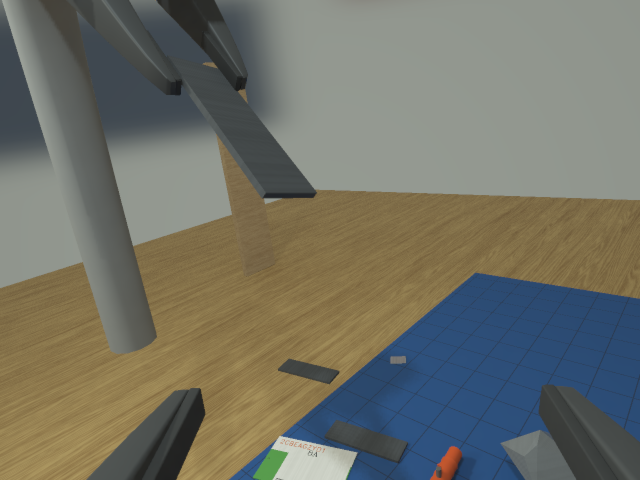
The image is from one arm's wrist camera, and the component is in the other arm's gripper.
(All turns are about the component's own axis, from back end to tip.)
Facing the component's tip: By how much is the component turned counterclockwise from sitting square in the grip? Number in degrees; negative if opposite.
-17.1
